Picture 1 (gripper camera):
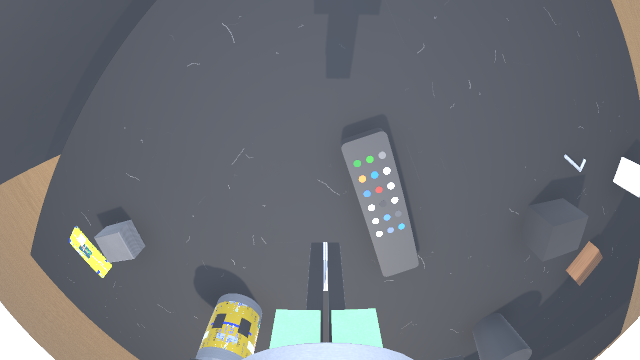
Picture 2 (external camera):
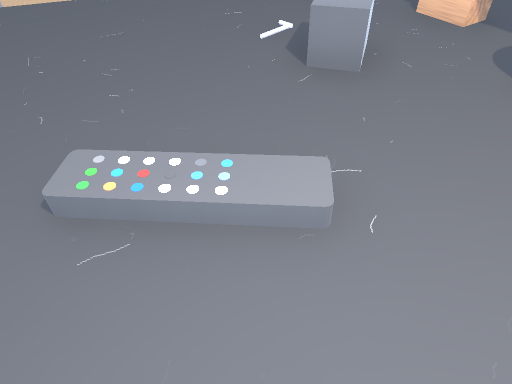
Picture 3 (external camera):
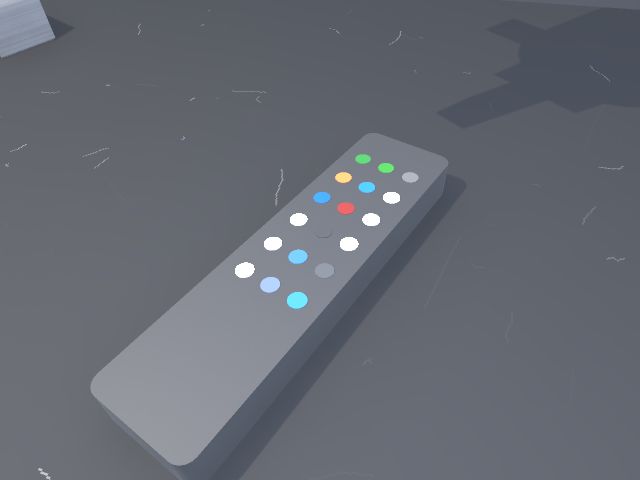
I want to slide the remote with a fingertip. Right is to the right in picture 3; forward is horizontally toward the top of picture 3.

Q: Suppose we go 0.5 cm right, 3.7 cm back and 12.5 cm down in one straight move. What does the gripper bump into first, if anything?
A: The remote
